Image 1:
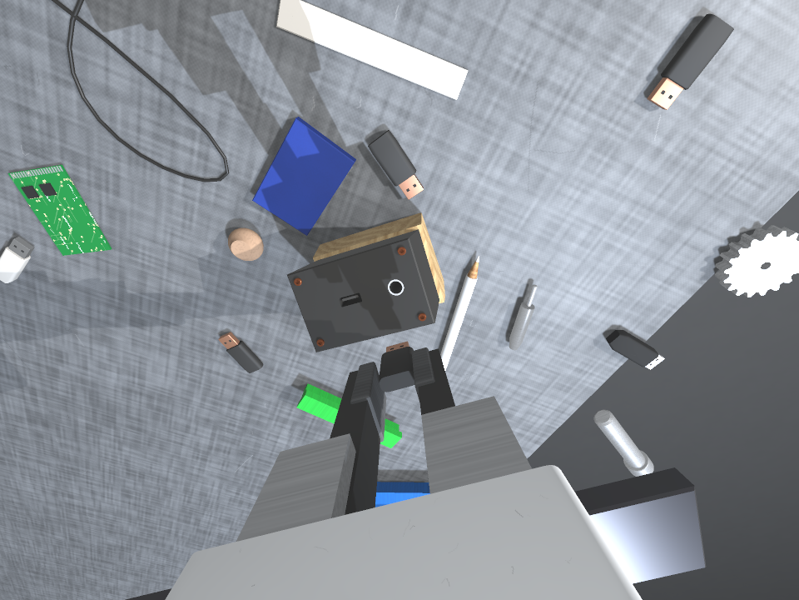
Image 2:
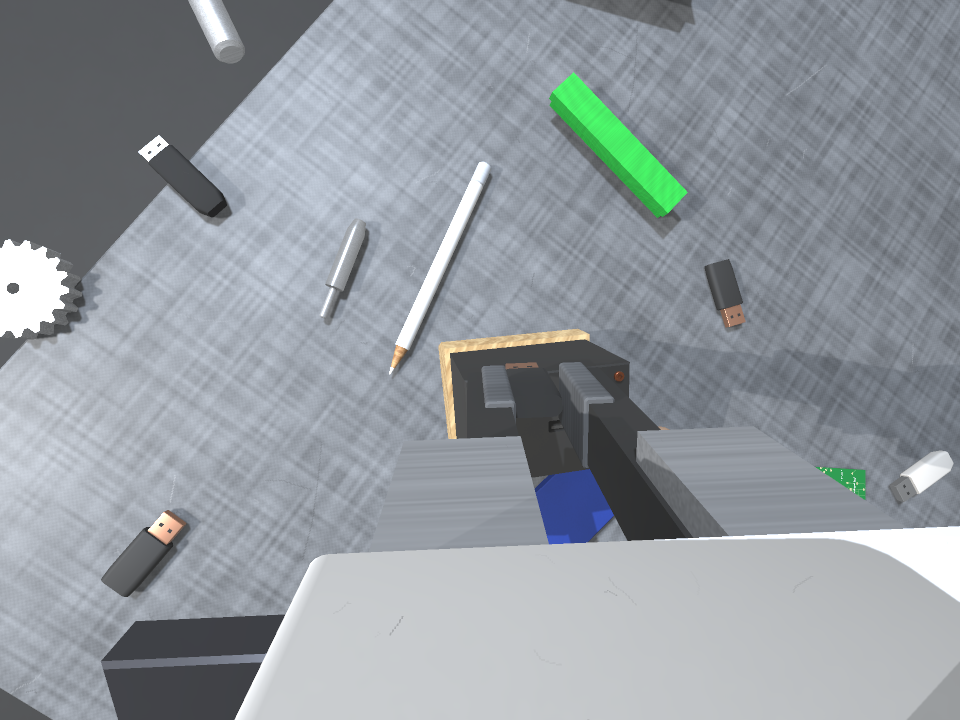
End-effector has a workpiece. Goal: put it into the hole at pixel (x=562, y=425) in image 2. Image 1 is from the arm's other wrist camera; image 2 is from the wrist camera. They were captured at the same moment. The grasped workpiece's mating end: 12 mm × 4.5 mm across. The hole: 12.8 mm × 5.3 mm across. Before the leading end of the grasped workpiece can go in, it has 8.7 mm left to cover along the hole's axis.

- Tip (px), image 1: (398, 347)
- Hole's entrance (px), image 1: (350, 300)
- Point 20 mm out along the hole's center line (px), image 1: (339, 310)
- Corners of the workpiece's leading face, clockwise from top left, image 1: (386, 346), (407, 340), (410, 348), (388, 354)
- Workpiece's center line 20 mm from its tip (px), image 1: (398, 362)
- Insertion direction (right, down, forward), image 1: [0.16, -0.25, 0.95]
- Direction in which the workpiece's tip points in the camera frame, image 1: [0.00, -0.21, 0.98]
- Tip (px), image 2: (521, 368)
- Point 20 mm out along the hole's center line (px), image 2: (581, 444)
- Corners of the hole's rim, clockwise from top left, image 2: (548, 421), (576, 417), (576, 428), (548, 432)
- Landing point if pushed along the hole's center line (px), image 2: (515, 362)
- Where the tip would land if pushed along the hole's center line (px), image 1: (400, 341)

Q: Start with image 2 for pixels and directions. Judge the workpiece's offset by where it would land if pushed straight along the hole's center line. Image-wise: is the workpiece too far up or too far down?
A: Too far up

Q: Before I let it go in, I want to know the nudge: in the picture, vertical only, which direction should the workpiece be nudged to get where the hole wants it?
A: Down

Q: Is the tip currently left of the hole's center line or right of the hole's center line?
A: Left

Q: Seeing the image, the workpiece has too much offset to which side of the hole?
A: The left

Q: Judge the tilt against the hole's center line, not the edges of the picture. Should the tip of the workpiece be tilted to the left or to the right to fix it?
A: The tip should be tilted to the left.

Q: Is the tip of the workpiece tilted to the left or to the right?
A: The tip is tilted to the right.
